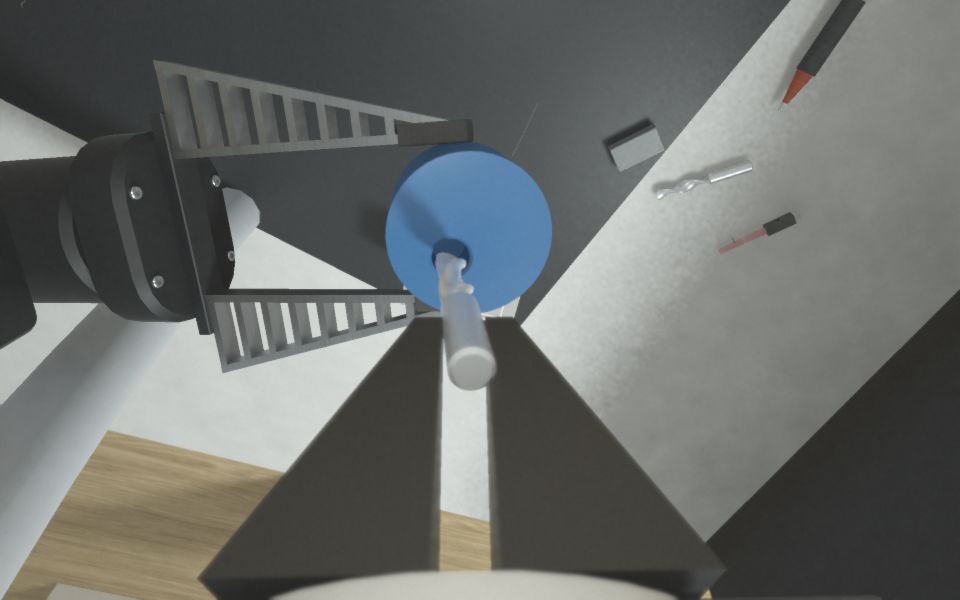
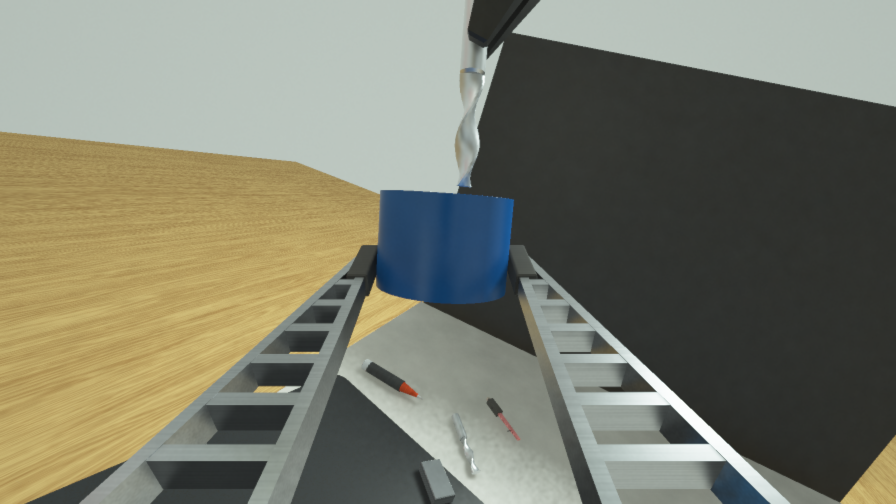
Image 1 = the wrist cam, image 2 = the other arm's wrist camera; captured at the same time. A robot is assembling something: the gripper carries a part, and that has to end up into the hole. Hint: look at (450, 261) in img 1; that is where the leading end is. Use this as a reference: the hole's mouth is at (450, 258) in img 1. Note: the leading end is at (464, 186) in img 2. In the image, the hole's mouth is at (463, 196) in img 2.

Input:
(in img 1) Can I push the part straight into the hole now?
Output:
Yes. It's lined up and straight, so guide it straight in.
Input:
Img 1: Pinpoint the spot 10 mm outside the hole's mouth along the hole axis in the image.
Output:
(452, 267)
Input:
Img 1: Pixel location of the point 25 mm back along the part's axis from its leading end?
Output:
(455, 287)
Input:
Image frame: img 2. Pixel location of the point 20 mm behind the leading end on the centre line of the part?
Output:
(468, 132)
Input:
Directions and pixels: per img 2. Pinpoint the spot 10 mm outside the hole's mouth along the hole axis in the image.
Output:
(465, 169)
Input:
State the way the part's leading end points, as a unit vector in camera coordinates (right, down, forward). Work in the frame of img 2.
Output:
[-0.07, 0.99, 0.13]
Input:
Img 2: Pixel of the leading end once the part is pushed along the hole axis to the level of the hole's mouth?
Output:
(463, 196)
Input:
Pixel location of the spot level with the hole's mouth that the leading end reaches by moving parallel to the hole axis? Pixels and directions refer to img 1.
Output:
(449, 257)
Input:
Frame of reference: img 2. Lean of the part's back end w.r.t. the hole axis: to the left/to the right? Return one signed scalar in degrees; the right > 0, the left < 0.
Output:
0
